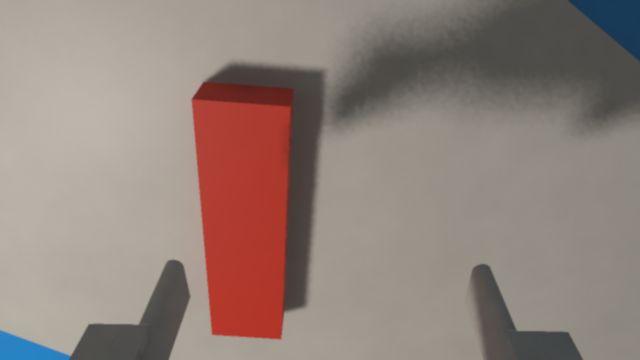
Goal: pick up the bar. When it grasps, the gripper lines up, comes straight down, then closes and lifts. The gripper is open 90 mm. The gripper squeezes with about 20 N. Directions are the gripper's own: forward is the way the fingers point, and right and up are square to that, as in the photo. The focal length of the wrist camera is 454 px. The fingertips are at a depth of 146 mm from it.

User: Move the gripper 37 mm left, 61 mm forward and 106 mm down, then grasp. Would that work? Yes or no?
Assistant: No
